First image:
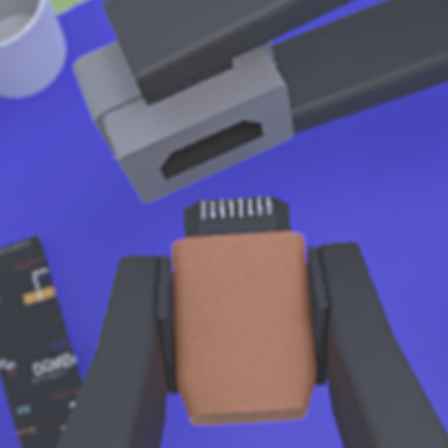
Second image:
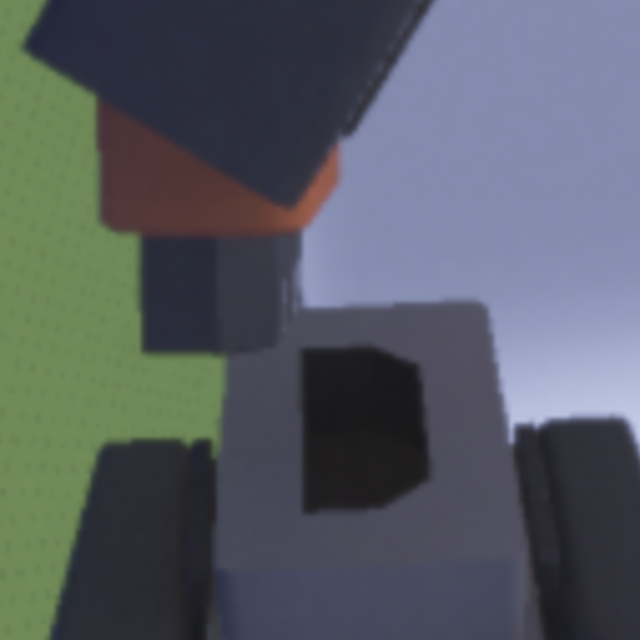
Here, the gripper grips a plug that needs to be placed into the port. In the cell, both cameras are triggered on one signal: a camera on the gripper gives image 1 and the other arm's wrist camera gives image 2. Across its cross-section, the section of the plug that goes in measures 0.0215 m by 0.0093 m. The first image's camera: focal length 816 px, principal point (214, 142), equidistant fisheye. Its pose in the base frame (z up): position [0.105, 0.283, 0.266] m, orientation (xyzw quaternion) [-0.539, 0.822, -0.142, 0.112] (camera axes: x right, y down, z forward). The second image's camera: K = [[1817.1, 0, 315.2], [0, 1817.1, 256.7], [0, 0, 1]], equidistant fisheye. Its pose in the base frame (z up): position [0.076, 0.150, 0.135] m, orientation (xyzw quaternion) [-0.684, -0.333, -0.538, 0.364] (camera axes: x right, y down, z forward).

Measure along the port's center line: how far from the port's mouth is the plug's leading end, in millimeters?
10 mm
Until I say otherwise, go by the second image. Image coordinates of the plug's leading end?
(230, 323)
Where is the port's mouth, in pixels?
(363, 422)
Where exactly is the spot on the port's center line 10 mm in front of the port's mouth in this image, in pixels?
(358, 316)
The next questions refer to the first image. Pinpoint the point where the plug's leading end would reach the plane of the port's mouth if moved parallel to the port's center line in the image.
(217, 168)
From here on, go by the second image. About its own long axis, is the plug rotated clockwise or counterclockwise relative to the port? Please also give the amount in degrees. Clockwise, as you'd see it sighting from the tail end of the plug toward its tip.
Clockwise, 6 degrees
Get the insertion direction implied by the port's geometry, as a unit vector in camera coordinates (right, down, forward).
[0.06, 0.86, 0.51]
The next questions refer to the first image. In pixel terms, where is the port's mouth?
(211, 147)
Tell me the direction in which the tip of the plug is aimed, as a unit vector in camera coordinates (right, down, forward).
[-0.04, -0.87, 0.49]
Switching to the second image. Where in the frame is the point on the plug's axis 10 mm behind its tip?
(227, 193)
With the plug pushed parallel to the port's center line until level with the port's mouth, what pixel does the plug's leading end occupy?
(240, 427)
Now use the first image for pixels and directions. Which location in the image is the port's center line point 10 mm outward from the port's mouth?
(231, 188)
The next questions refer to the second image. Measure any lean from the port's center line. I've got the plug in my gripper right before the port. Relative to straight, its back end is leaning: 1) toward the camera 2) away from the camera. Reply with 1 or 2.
2
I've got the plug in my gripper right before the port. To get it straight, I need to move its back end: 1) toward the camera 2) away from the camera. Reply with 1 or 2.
1
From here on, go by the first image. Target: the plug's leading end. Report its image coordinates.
(236, 207)
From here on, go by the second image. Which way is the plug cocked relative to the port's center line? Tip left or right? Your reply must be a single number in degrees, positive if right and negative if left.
-3
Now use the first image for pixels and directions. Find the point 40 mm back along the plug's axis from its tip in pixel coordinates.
(247, 401)
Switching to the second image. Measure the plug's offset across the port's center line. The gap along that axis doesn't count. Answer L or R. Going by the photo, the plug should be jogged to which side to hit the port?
R
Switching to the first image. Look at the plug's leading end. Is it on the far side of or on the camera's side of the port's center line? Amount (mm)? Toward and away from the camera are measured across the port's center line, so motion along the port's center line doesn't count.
Far side, 10 mm
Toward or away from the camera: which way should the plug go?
Toward the camera
